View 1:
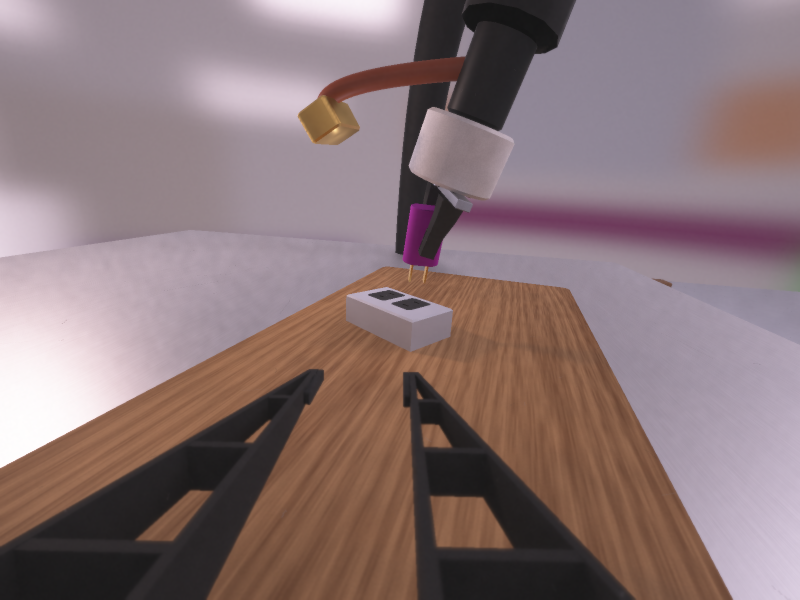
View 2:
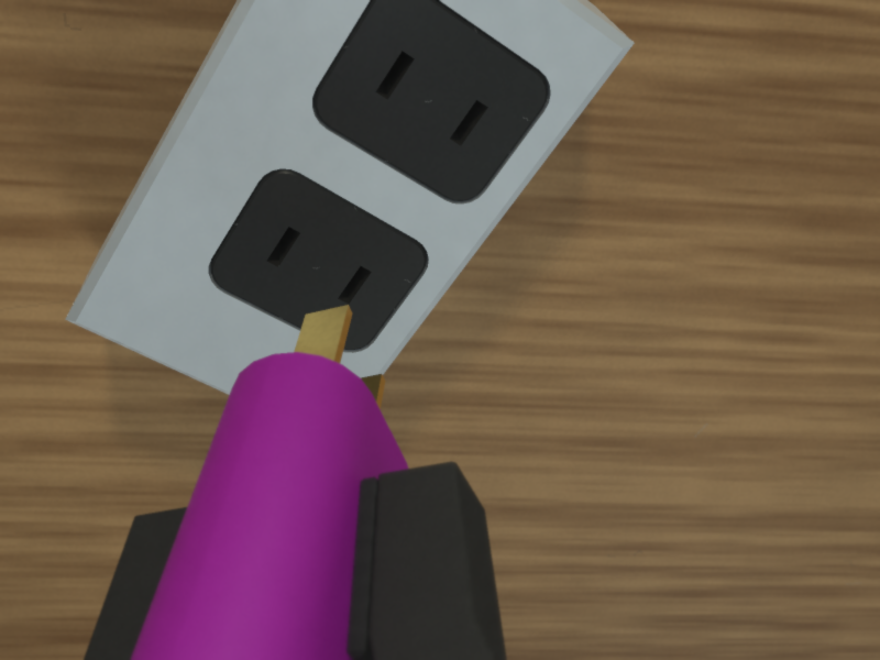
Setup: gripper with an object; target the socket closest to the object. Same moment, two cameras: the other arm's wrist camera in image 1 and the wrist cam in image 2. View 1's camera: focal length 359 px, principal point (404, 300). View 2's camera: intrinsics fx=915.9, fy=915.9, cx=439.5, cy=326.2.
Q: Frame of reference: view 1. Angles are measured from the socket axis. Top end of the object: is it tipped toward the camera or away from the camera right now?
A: toward
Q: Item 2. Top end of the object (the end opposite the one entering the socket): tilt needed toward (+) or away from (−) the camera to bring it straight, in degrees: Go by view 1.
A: -11°
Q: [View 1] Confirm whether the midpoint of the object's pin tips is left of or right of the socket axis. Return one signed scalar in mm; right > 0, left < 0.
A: 3.4
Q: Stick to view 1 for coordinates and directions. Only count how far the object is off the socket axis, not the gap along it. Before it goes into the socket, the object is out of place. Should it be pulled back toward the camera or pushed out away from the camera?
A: Pulled back
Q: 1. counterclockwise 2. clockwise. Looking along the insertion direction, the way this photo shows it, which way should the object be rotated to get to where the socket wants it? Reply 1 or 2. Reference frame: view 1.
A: 1
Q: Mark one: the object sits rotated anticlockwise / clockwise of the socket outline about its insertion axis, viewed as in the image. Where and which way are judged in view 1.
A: clockwise
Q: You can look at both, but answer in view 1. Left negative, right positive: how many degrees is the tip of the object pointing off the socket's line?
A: -6°
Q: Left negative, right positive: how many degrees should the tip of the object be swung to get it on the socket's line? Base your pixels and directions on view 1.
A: 6°
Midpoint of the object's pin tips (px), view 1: (416, 281)
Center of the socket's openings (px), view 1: (411, 303)
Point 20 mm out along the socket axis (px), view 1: (412, 281)
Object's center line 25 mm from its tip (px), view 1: (421, 253)
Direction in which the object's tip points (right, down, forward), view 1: [-0.15, 0.87, 0.47]
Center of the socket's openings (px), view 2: (319, 266)
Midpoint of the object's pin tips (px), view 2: (346, 346)
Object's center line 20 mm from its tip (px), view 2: (321, 451)
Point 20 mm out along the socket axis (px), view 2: (316, 334)
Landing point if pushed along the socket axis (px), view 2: (346, 281)
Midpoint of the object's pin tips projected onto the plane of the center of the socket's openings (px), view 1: (415, 302)
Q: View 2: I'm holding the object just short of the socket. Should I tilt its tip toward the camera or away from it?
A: Away from the camera.
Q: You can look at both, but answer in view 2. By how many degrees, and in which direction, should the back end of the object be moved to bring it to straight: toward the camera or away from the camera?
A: 8°, toward the camera
